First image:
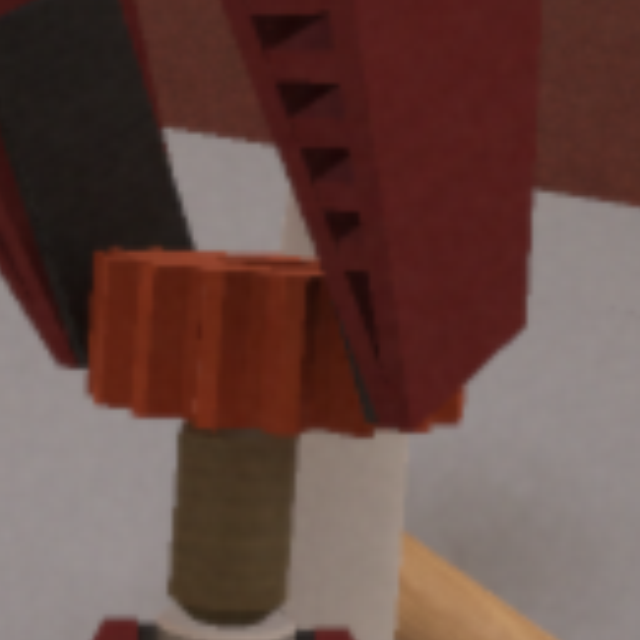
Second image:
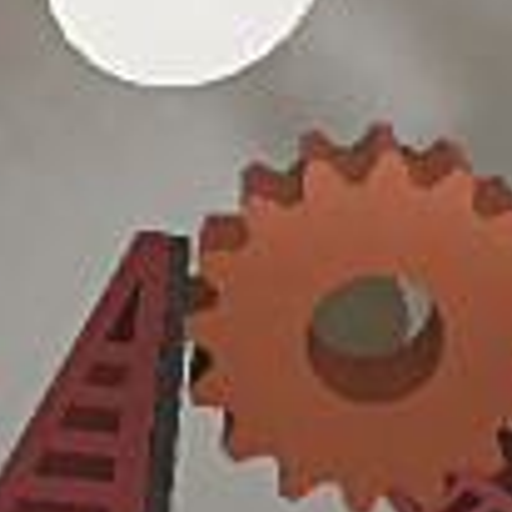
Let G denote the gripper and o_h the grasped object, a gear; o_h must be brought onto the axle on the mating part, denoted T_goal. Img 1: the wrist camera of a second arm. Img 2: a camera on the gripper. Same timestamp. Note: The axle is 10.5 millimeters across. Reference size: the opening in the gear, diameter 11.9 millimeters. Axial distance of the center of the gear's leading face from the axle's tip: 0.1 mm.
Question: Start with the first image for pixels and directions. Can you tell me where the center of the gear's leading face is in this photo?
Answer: [275, 406]
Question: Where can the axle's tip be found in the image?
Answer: [240, 408]
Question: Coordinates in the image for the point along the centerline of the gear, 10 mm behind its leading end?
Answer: [282, 293]
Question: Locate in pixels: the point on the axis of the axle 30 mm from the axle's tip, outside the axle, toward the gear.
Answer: [262, 64]
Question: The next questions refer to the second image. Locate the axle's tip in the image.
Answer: [354, 332]
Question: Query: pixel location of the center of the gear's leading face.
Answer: [366, 297]
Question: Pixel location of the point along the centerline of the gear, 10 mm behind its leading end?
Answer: [373, 331]
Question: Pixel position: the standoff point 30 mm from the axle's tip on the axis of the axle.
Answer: [374, 453]
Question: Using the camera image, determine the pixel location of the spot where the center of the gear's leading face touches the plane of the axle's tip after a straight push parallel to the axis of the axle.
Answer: [366, 296]
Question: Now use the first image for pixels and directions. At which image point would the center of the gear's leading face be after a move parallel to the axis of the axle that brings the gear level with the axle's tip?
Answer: [275, 407]
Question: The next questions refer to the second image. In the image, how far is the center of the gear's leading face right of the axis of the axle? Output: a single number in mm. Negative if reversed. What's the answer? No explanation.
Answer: 1.7
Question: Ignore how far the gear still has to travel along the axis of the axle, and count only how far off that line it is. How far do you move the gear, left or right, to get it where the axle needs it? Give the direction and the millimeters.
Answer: 1.7 mm left
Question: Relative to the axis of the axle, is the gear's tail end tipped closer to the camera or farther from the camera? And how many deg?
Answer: 0 deg
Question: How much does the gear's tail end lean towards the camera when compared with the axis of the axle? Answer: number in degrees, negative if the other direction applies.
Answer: 0
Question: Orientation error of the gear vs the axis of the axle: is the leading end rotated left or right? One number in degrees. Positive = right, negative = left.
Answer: 0
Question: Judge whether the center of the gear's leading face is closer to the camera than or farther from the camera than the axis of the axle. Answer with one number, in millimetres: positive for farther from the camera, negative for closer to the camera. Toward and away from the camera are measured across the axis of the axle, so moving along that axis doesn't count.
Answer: -3.2
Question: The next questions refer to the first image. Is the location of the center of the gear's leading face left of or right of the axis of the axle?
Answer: Right
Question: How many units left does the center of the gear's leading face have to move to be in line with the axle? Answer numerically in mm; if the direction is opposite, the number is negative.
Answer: 3.0
